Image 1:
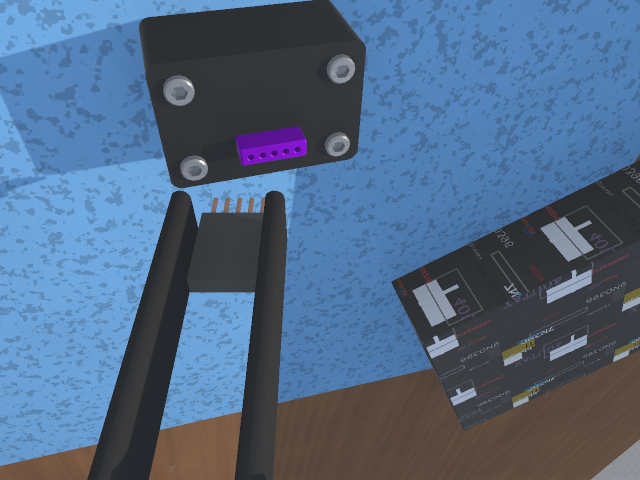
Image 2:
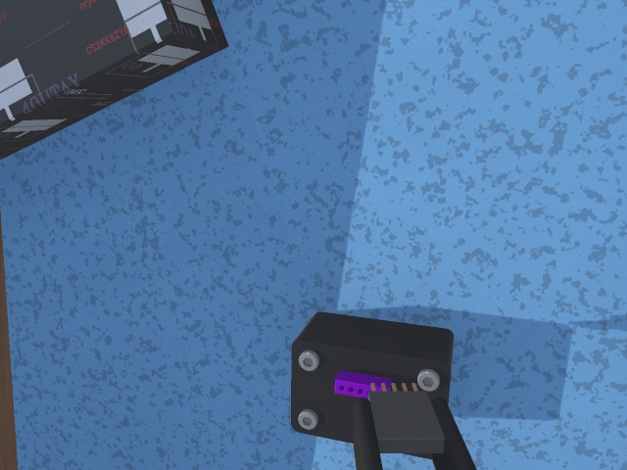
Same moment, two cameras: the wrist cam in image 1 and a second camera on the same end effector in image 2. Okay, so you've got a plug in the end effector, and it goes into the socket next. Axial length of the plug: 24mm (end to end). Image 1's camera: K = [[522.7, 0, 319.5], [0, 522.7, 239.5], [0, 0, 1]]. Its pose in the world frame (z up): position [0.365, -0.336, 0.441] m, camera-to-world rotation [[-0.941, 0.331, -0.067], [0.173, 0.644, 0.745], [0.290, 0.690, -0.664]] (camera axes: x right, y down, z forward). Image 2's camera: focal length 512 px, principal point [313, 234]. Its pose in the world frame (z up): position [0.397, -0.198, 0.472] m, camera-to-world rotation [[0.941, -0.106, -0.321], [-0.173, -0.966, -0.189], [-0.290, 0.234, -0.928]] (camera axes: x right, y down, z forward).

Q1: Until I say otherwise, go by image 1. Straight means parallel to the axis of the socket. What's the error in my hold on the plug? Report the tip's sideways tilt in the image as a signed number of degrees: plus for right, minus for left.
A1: 17°

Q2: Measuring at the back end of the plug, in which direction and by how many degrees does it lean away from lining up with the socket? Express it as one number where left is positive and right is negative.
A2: +17°
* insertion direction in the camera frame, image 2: [0.29, -0.23, 0.93]
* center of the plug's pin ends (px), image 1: [240, 199]
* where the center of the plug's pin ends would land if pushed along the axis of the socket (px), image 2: [396, 374]
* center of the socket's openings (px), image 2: [360, 391]
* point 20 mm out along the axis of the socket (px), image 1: [299, 215]
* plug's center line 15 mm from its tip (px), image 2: [403, 420]

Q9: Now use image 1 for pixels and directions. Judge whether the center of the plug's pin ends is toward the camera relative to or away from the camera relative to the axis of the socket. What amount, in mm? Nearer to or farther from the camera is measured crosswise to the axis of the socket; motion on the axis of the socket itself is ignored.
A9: 4.7 mm away

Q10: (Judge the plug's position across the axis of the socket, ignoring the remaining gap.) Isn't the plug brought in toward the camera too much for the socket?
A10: No
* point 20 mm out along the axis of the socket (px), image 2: [342, 436]
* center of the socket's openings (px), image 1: [274, 153]
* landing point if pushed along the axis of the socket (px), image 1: [235, 184]
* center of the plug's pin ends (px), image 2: [393, 384]
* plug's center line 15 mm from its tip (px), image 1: [231, 251]
